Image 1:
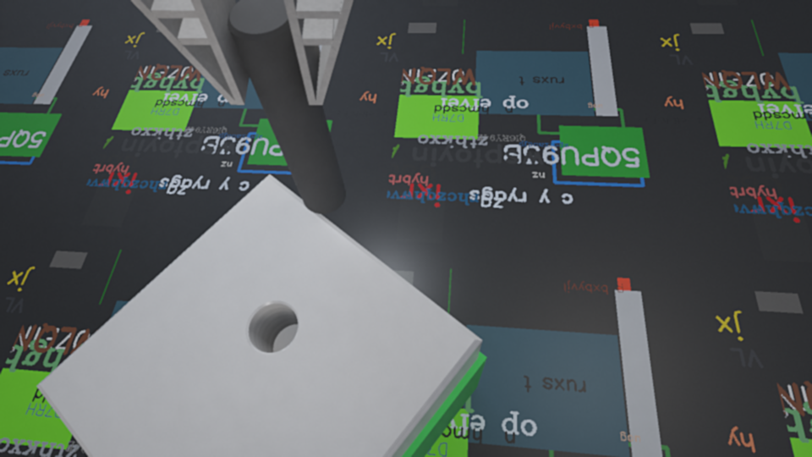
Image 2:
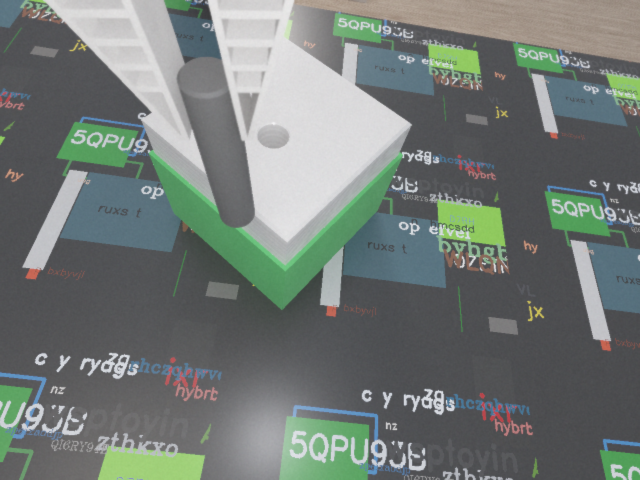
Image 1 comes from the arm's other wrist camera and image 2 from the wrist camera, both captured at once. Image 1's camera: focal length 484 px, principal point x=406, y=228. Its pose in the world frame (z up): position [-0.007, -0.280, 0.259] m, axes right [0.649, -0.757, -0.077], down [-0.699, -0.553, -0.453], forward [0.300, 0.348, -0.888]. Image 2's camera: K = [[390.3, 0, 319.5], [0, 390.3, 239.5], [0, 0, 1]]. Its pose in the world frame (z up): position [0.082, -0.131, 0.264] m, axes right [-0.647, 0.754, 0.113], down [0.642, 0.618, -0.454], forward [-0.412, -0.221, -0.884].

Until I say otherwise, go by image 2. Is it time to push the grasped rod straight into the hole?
No. Swing the grasped rod's back end 2 degrees to the right, pivoting on its tip. Move the grasped rod 17 mm to the right and 42 mm away from the viewer. Then push it straight in.
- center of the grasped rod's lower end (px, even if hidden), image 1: x=324, y=196
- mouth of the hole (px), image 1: x=272, y=326
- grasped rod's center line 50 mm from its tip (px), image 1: x=285, y=84
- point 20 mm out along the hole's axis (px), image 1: x=247, y=305
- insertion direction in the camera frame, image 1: [0.08, 0.45, 0.89]
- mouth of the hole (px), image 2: x=273, y=135
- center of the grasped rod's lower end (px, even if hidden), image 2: x=237, y=213
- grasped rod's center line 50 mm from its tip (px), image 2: x=218, y=129
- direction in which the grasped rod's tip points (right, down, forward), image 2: [-0.08, 0.43, 0.90]
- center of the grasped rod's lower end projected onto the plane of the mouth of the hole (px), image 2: x=237, y=213
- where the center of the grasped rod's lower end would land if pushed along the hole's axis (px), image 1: x=325, y=197

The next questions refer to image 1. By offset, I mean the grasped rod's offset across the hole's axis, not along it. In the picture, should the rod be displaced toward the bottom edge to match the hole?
Yes

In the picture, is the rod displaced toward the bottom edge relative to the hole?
No
